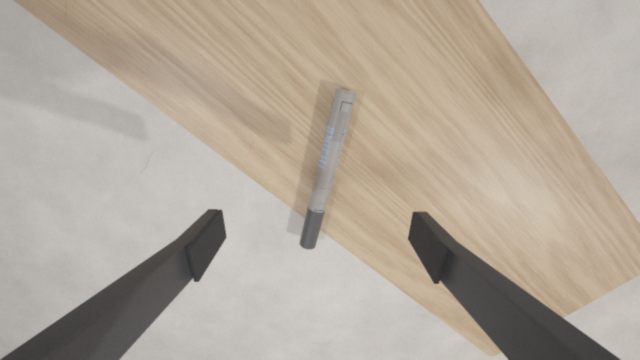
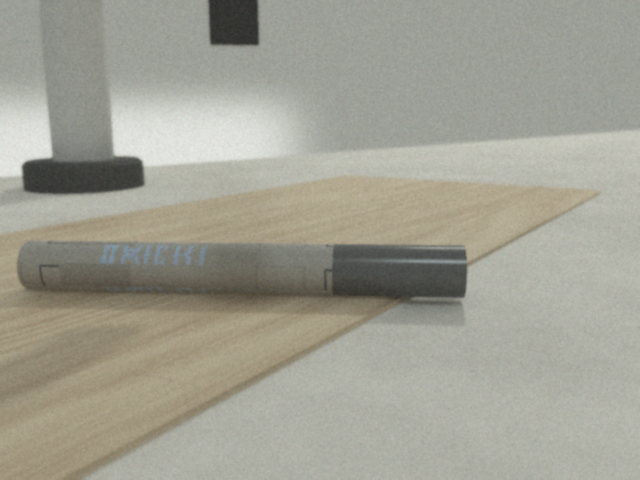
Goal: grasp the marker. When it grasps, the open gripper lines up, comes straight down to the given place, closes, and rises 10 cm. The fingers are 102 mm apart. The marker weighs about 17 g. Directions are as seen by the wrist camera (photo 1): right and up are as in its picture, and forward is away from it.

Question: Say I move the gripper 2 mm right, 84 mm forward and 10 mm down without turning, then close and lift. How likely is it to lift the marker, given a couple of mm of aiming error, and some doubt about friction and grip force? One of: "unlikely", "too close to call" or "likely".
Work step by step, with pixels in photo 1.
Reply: Open fingertips: [265, 216] and [376, 218]
Their height above the table: 7 mm
Way in: clear.
The fingers overlap it by 10 mm from their tips.
Width at the pads: 18 mm
Once gripped, the pads press on it head-on.
Weight: about 17 g
Center of mass: [324, 177], 40 mm horizontally from the middle of where it's gripped
The pads can hold that.
Answer: likely

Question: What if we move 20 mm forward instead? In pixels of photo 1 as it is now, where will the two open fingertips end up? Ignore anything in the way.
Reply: [237, 217] and [397, 219]

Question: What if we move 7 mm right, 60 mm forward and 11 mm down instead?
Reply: [263, 223] and [389, 224]

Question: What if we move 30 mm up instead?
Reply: [224, 168] and [409, 170]

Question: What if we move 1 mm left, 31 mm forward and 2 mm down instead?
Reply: [242, 217] and [391, 219]

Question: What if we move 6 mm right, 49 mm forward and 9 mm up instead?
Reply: [259, 199] and [392, 201]

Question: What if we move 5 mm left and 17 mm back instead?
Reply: [199, 230] and [412, 232]

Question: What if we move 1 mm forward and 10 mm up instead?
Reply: [225, 204] and [409, 206]

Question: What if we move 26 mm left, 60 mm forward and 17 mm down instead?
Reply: [224, 229] and [349, 231]
